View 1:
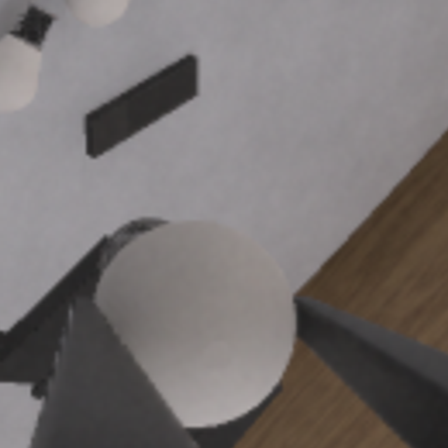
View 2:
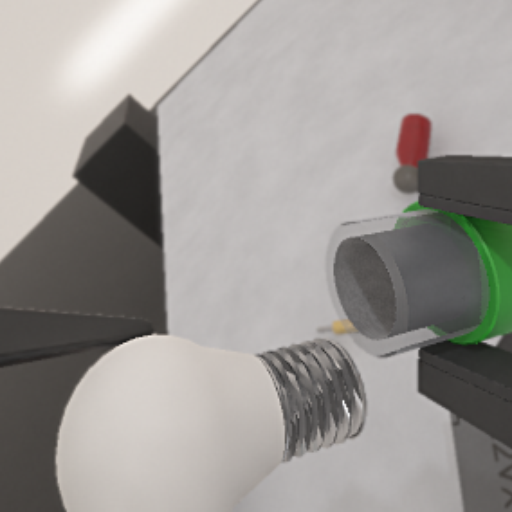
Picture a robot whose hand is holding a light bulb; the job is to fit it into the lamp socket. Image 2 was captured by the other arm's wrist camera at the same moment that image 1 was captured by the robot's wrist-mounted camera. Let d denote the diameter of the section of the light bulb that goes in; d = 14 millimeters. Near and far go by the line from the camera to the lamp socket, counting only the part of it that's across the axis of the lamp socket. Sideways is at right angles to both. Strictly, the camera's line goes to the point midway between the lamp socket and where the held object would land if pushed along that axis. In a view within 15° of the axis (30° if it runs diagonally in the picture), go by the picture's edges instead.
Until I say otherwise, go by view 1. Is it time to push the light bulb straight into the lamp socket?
Not yet. Tilt the light bulb's back end 3° up in the image, pivoting on its leading end. Shift the light bulb 11.1 mm right and 11.4 mm down in the image. Then push it straight in.
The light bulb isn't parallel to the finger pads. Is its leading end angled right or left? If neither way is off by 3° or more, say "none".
none
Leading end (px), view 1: (146, 263)
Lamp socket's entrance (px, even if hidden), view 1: (215, 336)
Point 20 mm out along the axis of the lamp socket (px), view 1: (249, 375)
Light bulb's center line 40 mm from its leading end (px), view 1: (214, 351)
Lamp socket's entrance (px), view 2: (362, 287)
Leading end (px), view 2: (339, 385)
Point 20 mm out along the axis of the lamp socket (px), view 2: (241, 314)
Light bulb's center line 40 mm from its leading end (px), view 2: (70, 464)
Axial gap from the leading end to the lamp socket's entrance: 2.5 mm
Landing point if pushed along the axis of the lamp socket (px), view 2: (352, 380)
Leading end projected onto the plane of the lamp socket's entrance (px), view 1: (143, 260)
